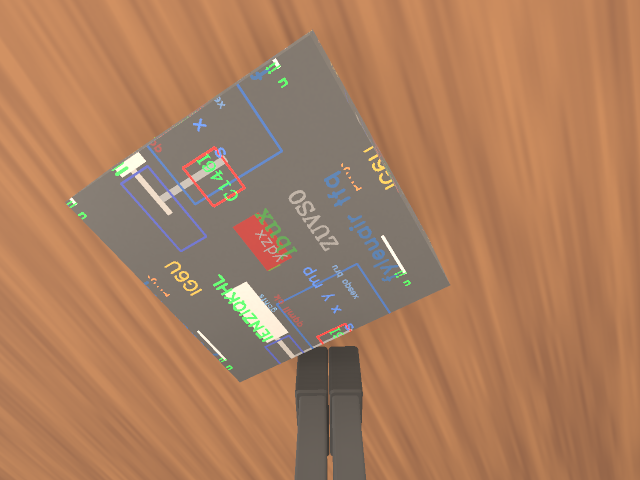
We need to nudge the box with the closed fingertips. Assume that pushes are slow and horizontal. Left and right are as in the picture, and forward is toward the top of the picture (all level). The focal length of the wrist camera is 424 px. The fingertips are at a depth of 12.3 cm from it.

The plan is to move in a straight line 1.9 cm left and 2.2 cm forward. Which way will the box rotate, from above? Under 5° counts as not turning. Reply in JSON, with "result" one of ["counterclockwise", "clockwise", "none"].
{"result": "clockwise"}

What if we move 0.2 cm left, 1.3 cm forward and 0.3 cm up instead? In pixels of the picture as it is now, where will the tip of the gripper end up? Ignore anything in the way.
(320, 352)

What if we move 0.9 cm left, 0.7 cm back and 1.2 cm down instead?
(299, 365)

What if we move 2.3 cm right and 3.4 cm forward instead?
(421, 281)

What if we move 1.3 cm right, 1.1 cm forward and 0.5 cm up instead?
(376, 364)
